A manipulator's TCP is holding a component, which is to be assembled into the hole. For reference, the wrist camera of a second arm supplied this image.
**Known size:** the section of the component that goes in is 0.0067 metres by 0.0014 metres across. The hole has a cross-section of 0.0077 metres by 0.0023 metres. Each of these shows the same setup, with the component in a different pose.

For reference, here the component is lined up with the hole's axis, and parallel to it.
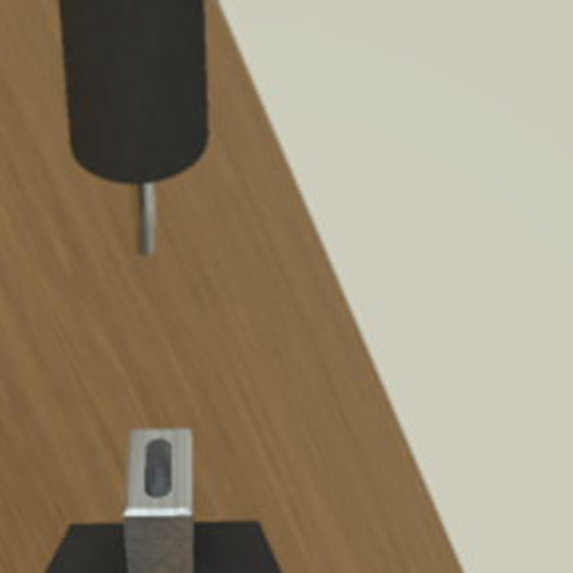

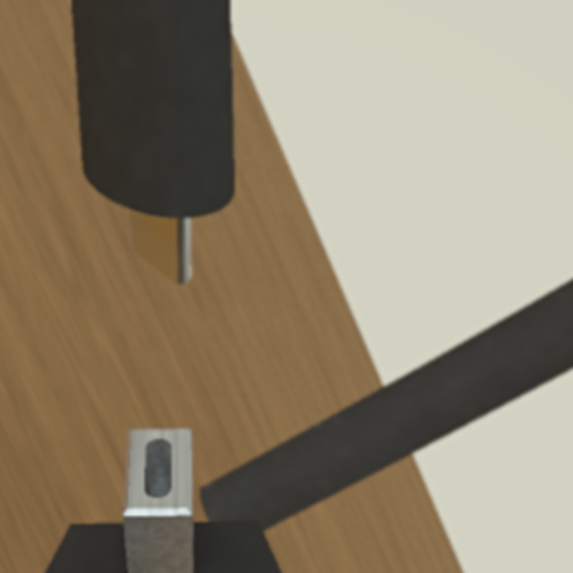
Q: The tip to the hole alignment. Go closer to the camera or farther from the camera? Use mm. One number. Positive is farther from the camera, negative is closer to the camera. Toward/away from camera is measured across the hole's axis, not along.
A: -1.5
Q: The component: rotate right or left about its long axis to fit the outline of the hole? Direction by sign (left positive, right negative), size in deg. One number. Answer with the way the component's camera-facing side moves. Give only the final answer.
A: 34.7
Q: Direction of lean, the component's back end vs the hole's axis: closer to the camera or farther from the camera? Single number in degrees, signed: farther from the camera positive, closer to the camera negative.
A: 0.0
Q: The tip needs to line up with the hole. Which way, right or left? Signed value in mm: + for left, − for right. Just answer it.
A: 1.0

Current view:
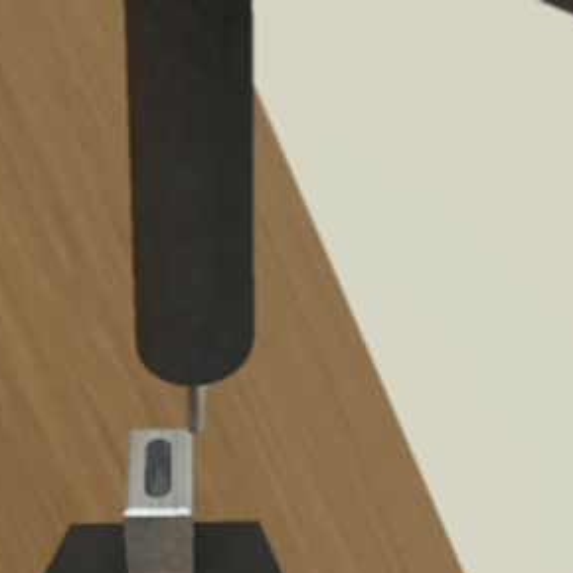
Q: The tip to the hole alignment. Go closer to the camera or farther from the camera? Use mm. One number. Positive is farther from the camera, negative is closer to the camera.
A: 0.5
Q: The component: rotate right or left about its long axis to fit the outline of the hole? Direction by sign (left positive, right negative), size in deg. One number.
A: -2.9
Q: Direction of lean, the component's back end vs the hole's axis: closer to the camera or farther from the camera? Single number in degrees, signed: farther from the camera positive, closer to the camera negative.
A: 2.2
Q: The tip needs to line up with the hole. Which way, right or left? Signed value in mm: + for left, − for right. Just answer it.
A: 3.3

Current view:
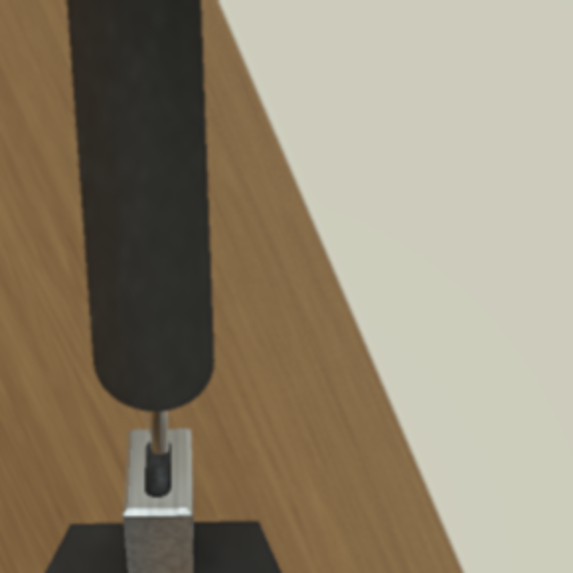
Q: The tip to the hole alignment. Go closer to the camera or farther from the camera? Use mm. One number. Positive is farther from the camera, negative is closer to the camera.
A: 2.6
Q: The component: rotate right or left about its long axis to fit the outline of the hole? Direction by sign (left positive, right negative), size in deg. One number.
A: 5.7
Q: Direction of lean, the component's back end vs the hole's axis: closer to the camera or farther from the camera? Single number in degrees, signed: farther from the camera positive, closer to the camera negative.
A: 0.0
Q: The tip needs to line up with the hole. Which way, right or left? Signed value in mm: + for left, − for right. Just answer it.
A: 0.1

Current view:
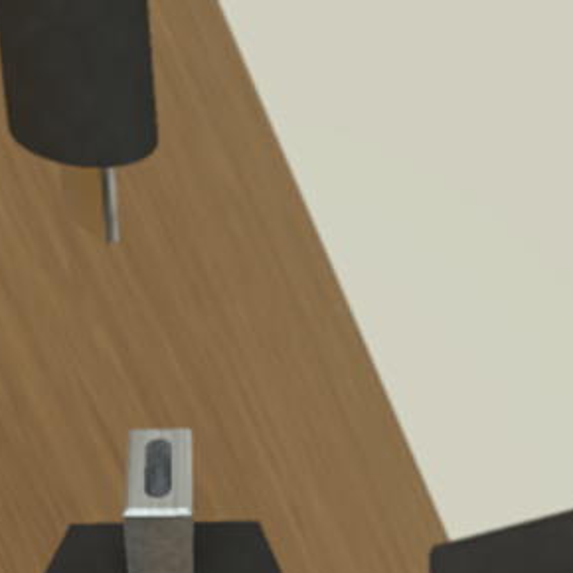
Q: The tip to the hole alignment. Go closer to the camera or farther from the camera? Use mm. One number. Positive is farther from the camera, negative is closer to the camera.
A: -2.8
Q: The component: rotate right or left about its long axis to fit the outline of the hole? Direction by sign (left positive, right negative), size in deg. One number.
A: 32.8
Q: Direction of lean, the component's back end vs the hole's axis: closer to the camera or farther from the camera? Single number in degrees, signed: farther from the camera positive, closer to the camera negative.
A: 2.3
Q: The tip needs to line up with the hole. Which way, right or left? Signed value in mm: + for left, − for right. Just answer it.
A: -3.8

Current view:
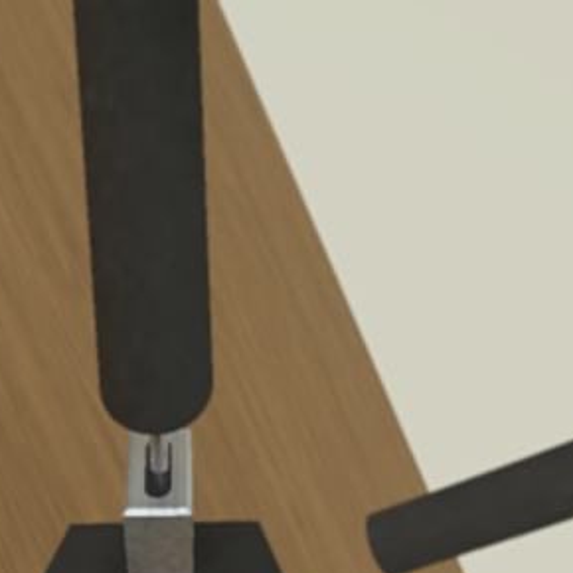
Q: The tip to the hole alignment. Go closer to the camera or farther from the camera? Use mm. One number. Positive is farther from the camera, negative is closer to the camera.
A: -0.1
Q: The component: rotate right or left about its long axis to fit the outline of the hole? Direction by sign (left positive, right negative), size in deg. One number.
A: 0.0
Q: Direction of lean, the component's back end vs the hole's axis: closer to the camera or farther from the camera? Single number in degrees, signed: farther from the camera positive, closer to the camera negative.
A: 0.0
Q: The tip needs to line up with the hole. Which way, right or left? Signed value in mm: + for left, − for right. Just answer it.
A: 0.2
